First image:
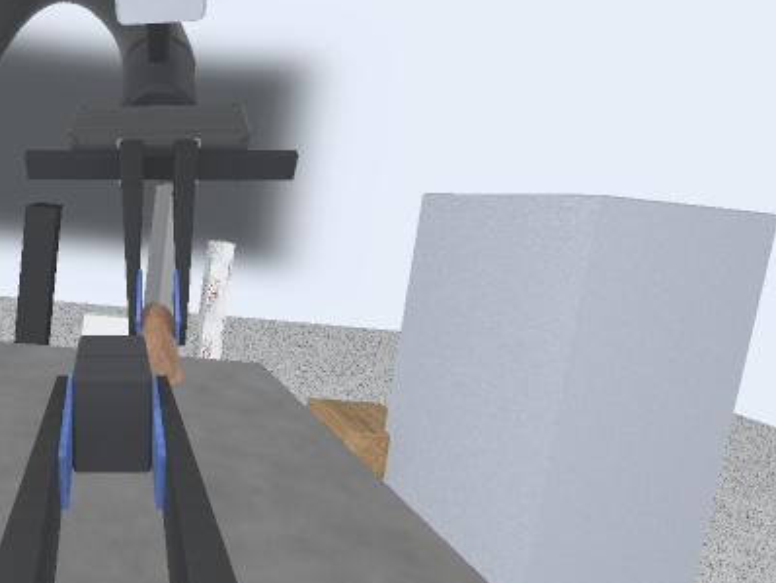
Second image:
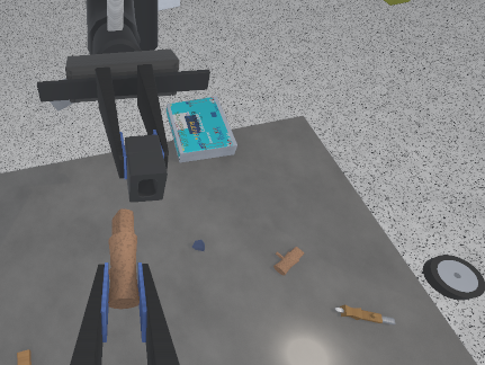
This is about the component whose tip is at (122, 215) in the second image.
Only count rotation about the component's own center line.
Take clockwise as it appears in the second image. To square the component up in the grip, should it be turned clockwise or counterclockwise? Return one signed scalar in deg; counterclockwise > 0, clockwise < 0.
23
